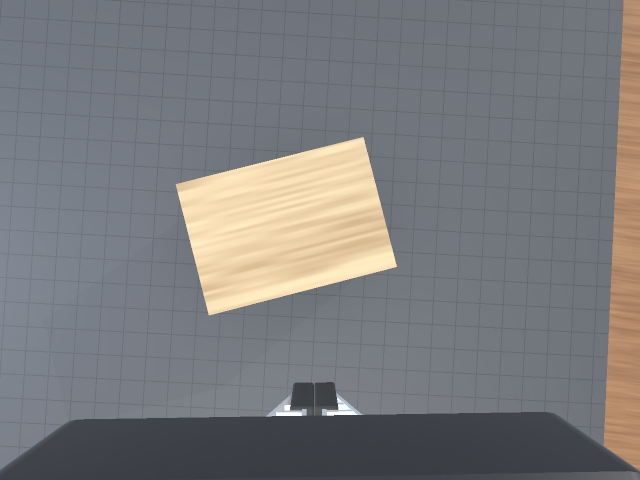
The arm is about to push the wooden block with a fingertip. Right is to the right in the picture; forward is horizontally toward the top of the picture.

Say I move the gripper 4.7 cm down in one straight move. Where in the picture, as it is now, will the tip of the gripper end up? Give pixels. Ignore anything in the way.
[313, 359]

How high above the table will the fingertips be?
-2.2 cm

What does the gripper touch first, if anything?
The table
